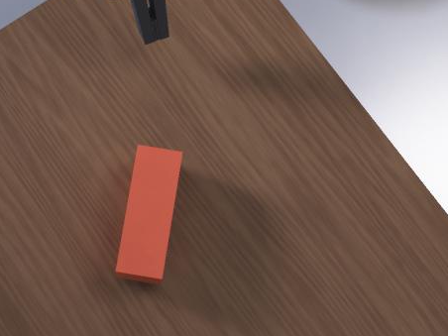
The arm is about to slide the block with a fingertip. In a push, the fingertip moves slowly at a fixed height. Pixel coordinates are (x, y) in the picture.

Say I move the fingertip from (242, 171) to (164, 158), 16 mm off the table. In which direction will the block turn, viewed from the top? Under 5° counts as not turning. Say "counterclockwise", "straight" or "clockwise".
counterclockwise
